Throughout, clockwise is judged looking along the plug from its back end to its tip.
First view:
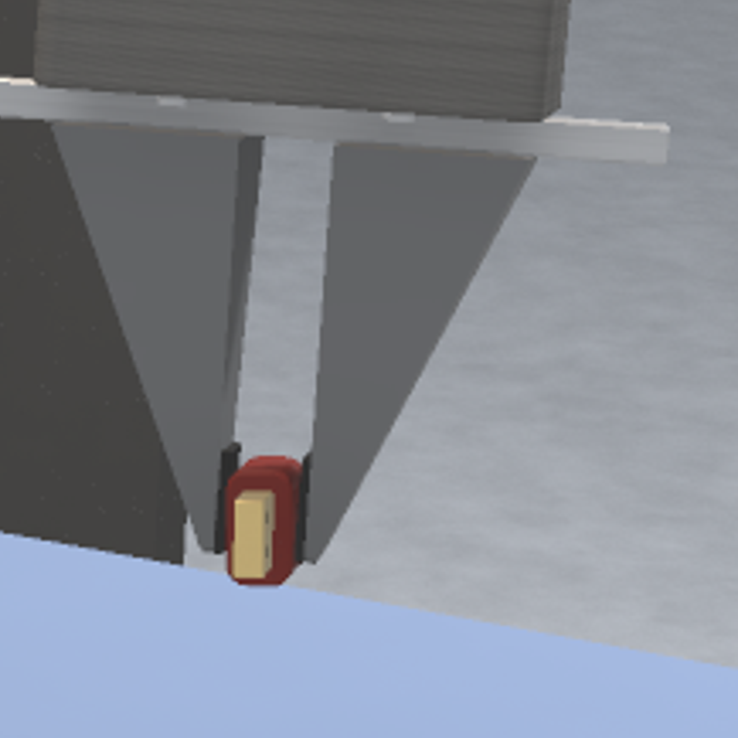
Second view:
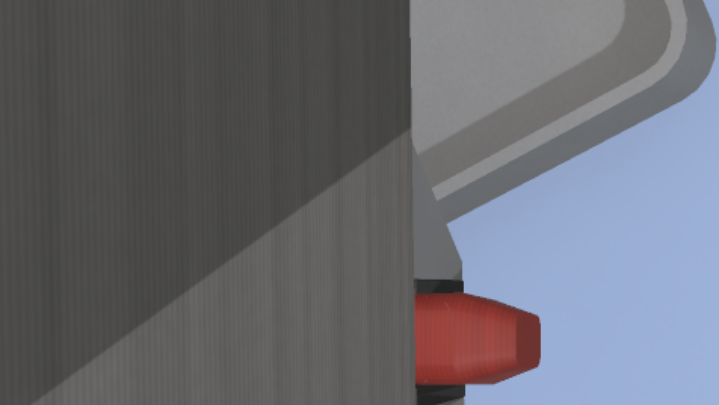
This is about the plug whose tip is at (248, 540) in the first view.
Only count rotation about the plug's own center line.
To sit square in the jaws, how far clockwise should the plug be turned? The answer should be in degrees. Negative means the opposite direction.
-4
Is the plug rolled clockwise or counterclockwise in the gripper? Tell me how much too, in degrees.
Clockwise, 4 degrees
